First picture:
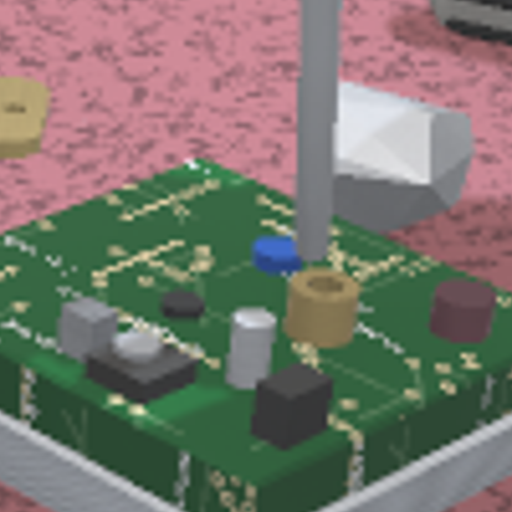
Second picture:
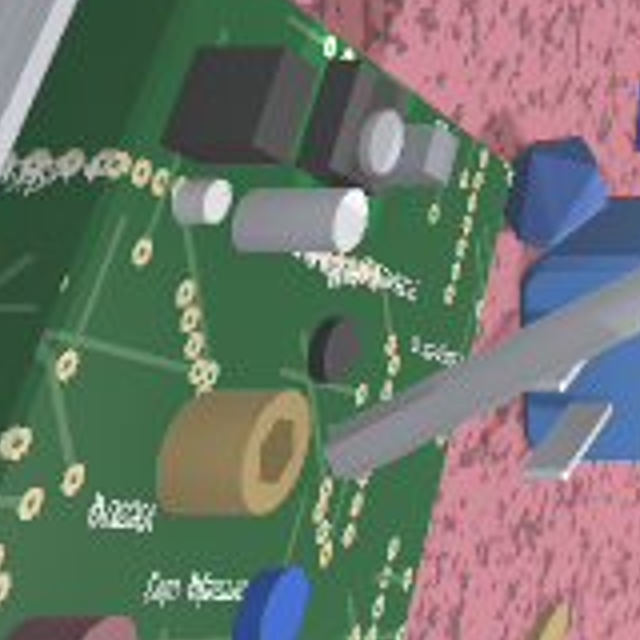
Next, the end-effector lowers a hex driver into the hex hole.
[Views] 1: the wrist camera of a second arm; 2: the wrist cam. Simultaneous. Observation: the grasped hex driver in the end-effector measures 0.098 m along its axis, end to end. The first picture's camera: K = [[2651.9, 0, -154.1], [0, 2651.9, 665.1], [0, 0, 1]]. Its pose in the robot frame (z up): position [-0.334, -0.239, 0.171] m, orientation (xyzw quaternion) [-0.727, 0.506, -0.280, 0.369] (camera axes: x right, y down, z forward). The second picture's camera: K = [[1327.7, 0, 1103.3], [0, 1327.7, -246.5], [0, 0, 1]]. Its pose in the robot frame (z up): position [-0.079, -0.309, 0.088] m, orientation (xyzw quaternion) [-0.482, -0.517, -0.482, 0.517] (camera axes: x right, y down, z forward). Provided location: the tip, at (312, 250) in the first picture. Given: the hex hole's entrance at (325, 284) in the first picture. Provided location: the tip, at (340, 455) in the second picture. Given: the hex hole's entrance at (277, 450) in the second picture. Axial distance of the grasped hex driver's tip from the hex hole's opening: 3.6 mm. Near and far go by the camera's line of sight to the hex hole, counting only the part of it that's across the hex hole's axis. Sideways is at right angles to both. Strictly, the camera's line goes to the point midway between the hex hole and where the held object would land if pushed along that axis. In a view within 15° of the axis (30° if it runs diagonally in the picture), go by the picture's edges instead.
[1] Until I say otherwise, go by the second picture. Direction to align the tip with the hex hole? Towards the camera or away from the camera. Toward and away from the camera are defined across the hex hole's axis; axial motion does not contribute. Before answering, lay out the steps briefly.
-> The second picture: tip at (340, 455), hex hole at (277, 450)
The first picture: tip at (312, 250), hex hole at (325, 284)
Let g be the gap along the axis, d the offset away from the second picture's camera, and s the offset downward in the second picture
s ≈ 0.3 mm
In the second picture it looks 4.5 mm out along the axis: 0.88 g + 0.48 d = 4.5
In the first picture it looks -2.3 mm across the axis (right is positive): -0.86 d + 0.51 s = -2.3
Solving: g = 3.6 mm, d = 2.9 mm
=> Towards
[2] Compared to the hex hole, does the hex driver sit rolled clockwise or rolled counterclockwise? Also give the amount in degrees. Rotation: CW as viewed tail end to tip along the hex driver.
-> Can't tell exactly from this view: probably between 26° clockwise and 3° counterclockwise. A closer look or another angle would help.
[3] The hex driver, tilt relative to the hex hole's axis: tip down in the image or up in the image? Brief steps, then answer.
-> Tip at (340, 455)
20 mm back along its center line: (566, 337)
If it were straight, that would be at (589, 455)
The difference has a component of 117.6 px up in the image
At about 13.96 px/mm, that's 117.6 / 13.96 = 8.4 mm
Its tail end leans asin(8.4 / 20) = 25° that way, so its tip points down in the image
=> Down
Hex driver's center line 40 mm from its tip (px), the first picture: (320, 25)
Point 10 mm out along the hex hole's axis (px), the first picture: (336, 211)
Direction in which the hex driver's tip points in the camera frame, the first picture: [0.13, 0.49, 0.86]
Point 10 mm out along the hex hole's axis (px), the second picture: (404, 450)
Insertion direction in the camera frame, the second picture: [-1.00, 0.00, 0.00]
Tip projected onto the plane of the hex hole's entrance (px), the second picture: (295, 455)
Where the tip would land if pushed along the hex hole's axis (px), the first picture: (308, 276)
